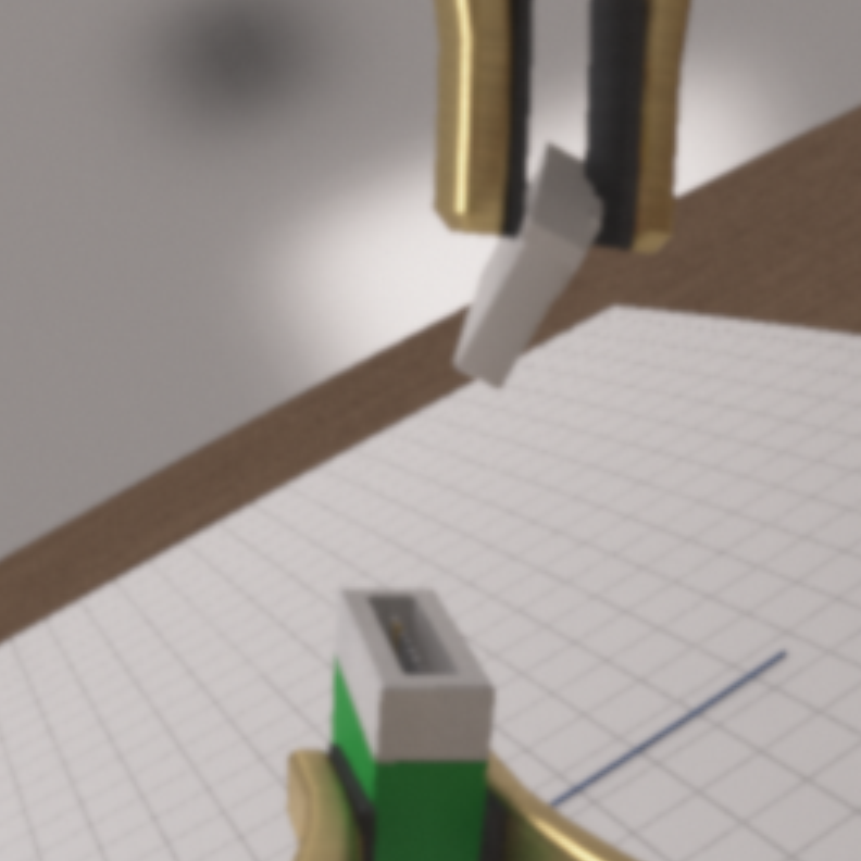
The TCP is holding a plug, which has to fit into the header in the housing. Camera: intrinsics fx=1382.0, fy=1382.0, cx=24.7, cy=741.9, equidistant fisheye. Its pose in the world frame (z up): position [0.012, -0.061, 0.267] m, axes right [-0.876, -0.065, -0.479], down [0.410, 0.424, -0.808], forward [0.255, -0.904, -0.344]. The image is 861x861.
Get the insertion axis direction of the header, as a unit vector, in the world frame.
[0.44, 0.00, -0.90]
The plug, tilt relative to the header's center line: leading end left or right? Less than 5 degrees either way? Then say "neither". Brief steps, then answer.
Leading end at [489, 329]
10 mm back along its center line: [534, 248]
If it were straight, that would be at [491, 229]
The difference has a component of 42.0 px right
At about 10.24 px/mm, that's 42.0 / 10.24 = 4.1 mm
Its back end leans asin(4.1 / 10) = 24° that way, so its leading end points left
Final answer: Left
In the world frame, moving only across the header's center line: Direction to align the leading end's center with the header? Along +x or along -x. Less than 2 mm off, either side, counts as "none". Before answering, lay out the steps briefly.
Move right ≈ -6.7 mm, along [-0.87, 0.24, -0.42]
Move to the far side ≈ -1.1 mm, along [-0.21, -0.97, -0.10]
x: -6.7 × -0.87 + -1.1 × -0.21 = 6.1 mm
Final answer: +x
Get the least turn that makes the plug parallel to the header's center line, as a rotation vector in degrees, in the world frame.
[22, 20, 11]
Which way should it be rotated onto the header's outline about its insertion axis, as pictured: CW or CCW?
CCW
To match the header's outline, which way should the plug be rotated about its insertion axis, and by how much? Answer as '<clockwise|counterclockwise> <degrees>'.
counterclockwise 16
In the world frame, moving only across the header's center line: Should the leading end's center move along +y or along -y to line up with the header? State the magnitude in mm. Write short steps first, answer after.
Move right ≈ -6.7 mm, along [-0.87, 0.24, -0.42]
Move to the far side ≈ -1.1 mm, along [-0.21, -0.97, -0.10]
y: -6.7 × 0.24 + -1.1 × -0.97 = -0.5 mm
Final answer: 0.5 mm -y
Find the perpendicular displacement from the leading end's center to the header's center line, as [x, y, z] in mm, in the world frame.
[6.1, -0.5, 3.0]
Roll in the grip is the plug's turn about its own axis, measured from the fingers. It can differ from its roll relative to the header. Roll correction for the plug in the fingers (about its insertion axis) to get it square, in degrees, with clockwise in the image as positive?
-28°
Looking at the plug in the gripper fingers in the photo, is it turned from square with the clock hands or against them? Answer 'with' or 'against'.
with
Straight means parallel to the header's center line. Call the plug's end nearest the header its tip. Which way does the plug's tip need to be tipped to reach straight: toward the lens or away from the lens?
Toward the lens, by 20°.
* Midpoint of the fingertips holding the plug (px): [553, 241]
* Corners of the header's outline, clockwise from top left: [365, 595], [415, 595], [461, 675], [404, 676]
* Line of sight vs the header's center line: 70 degrees
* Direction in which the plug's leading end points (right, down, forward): [-0.26, 0.61, 0.75]
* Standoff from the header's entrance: 32.2 mm
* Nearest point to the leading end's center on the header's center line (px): [422, 327]
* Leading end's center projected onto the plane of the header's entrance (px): [472, 634]
